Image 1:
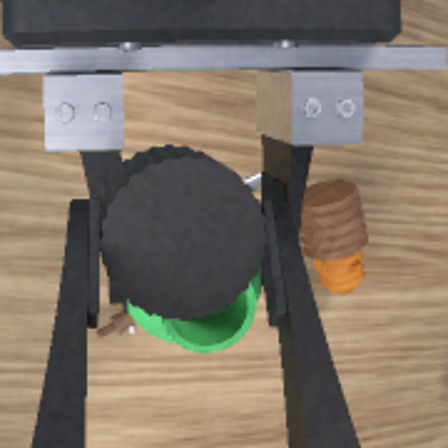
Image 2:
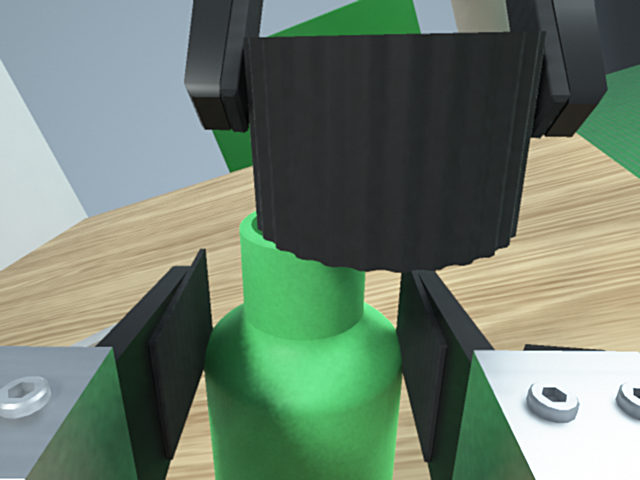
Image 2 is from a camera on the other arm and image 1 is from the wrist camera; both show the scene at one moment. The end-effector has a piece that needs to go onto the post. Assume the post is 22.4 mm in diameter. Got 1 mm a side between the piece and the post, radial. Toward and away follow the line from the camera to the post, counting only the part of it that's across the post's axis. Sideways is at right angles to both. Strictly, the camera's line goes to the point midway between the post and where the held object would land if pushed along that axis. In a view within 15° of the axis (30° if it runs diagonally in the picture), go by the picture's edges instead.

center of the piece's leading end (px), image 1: (169, 217)
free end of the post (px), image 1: (209, 308)
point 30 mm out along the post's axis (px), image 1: (234, 360)
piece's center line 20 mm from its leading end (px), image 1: (185, 240)
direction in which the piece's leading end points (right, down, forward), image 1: [-0.05, -0.11, 0.99]
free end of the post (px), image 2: (304, 222)
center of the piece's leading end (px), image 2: (382, 216)
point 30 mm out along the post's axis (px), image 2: (303, 35)
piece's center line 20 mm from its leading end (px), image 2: (388, 36)
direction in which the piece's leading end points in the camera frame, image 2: [0.02, 0.92, 0.39]
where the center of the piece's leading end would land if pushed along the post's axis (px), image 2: (377, 289)
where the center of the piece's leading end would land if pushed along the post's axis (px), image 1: (163, 208)
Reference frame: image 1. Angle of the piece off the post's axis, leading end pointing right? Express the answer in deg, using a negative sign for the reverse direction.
-1
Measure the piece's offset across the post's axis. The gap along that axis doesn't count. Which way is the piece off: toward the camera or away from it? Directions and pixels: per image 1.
Toward the camera, 25.8 mm.
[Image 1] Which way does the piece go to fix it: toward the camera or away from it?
Away from the camera, 25.8 mm.
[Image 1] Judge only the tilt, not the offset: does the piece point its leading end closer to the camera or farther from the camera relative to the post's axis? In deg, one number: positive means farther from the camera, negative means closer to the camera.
-1
